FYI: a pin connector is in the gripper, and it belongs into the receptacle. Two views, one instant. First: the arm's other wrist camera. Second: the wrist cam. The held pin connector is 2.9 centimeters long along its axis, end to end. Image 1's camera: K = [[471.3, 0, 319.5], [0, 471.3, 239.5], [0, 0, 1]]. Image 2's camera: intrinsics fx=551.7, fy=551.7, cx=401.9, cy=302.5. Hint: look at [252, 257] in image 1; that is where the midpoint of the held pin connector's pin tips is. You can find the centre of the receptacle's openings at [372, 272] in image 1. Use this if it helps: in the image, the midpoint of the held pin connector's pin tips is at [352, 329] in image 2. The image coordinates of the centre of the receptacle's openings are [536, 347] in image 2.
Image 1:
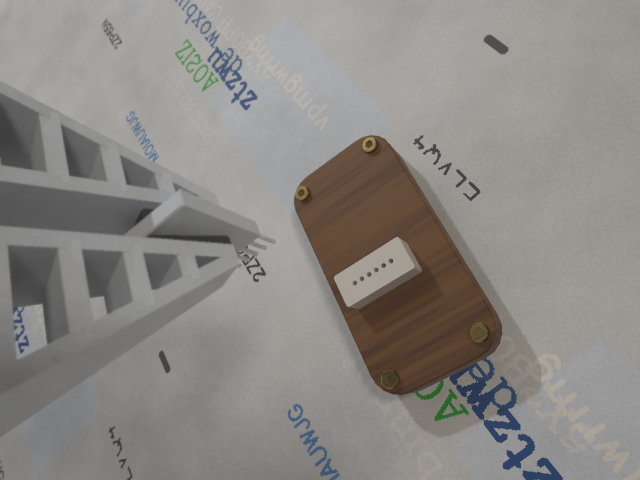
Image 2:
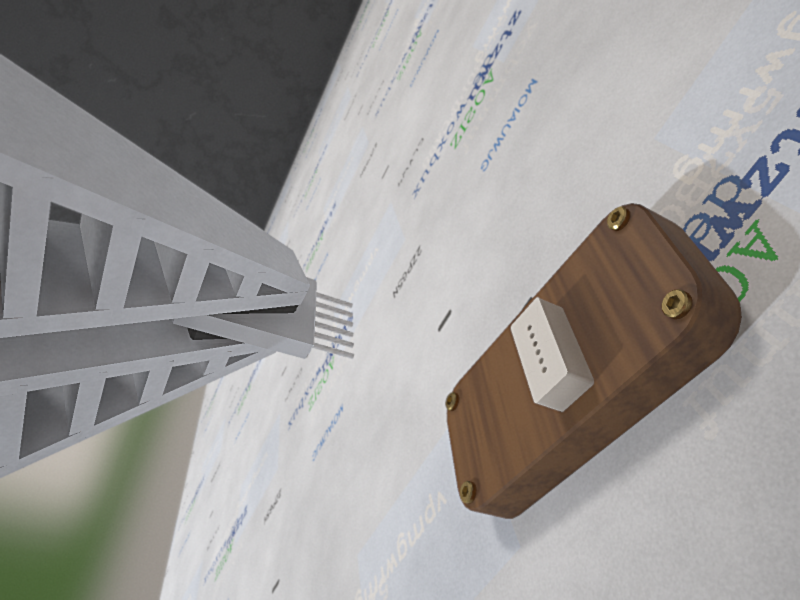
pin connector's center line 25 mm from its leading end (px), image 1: [165, 228]
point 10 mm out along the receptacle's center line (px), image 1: [358, 266]
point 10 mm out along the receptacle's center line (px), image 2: [499, 333]
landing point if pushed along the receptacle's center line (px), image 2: [542, 394]
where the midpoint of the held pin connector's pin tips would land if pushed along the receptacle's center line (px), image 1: [338, 284]

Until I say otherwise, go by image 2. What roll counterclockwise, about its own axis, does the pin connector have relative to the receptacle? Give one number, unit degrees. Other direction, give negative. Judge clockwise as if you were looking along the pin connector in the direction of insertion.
0

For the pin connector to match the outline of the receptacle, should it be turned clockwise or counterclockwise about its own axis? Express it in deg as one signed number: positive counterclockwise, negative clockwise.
0

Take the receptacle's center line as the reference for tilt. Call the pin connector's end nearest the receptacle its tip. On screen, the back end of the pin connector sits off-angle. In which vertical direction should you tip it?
Up

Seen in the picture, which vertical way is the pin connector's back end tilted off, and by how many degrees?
Down, 2°

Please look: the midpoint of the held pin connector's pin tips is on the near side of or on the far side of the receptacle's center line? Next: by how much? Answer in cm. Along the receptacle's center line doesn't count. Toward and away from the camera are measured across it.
near side, 0.7 cm

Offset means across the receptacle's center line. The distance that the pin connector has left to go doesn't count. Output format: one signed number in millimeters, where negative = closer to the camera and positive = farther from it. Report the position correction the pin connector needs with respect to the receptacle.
7

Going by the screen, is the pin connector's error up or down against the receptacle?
The error is down on the screen.

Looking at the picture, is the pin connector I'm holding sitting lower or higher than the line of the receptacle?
lower
